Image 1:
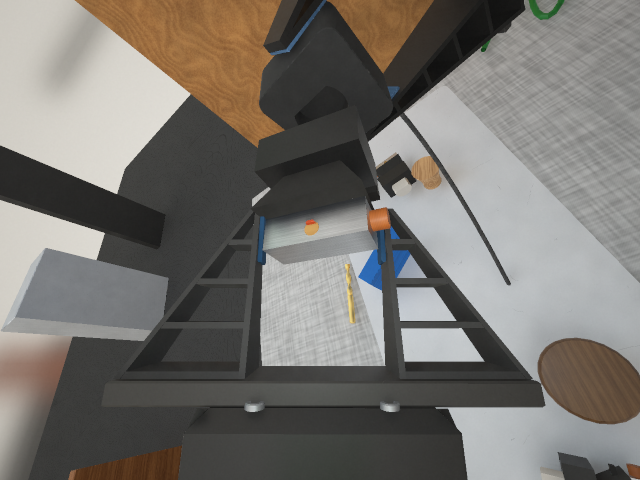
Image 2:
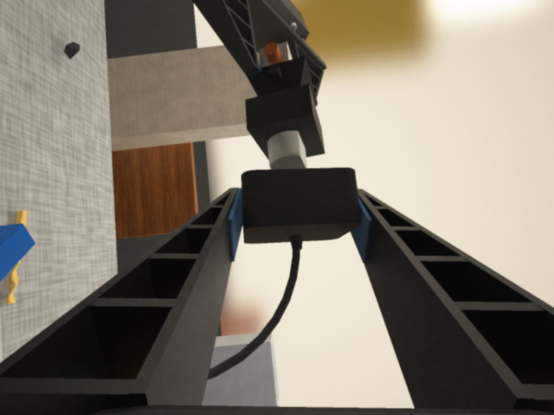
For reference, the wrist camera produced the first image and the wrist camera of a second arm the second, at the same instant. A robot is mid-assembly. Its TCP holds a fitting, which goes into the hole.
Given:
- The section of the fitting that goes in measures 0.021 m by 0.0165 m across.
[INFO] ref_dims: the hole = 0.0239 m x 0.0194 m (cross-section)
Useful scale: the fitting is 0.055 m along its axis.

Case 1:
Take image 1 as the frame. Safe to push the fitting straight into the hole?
No. Tilt the fitting's rear end 3° right and 3° to the near side, pivoting on its tip. Turn it 20° counterclockwise, as seen from its rear end. Shift the fitting 1.2 mm right. Then guide it straight in.
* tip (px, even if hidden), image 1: (320, 130)
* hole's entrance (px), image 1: (321, 113)
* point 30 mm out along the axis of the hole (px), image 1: (325, 162)
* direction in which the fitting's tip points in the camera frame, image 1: [0.00, -0.89, 0.45]
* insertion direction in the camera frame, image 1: [-0.05, -0.86, 0.50]
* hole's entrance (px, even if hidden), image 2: (292, 188)
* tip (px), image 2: (291, 165)
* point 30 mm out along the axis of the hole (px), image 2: (287, 128)
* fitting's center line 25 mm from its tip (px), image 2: (287, 119)
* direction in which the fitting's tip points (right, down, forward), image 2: [0.08, 0.94, -0.32]
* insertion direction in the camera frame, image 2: [0.06, 0.97, -0.25]
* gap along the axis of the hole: 11.4 mm
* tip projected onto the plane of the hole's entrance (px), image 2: (293, 188)
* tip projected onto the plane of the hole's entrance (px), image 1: (318, 113)
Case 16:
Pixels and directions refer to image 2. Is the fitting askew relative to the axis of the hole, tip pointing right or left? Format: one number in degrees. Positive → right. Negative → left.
+1
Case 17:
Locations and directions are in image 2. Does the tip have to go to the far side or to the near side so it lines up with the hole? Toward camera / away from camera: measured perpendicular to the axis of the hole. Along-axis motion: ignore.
near side
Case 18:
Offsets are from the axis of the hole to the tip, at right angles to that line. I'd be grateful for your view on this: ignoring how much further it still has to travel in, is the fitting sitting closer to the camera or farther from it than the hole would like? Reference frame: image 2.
farther
